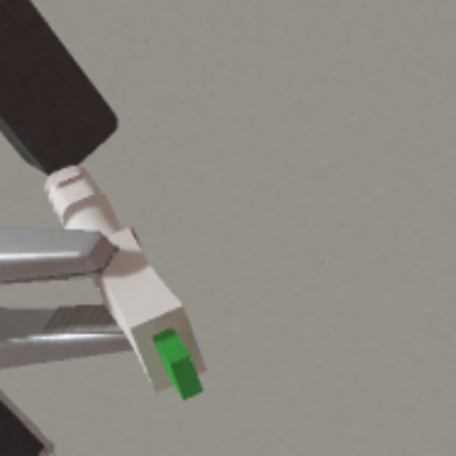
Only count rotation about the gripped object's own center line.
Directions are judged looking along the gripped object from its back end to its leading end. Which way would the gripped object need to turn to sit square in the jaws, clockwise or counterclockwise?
clockwise
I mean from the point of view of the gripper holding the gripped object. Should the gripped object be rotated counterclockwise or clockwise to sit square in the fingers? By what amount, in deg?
clockwise, 16 degrees
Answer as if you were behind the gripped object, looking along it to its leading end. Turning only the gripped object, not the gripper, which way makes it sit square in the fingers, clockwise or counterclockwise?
clockwise
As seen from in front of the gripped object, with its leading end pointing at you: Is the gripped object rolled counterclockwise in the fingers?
no
